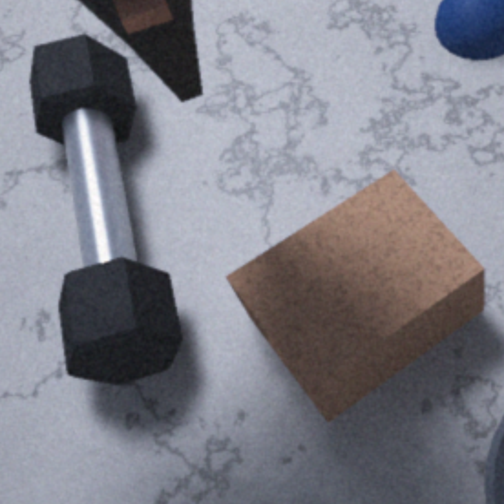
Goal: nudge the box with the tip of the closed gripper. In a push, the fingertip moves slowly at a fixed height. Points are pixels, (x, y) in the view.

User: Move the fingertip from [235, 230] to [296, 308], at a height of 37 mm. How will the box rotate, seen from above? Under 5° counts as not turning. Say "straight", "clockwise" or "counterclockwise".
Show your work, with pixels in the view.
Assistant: In the view, it goes mostly down.
The center of mass is at [361, 294]. Projected to the push's height, it's at [357, 278].
The push's line passes left of the center of mass.
Pushing down, left of the center of mass, turns it counterclockwise.
Answer: counterclockwise
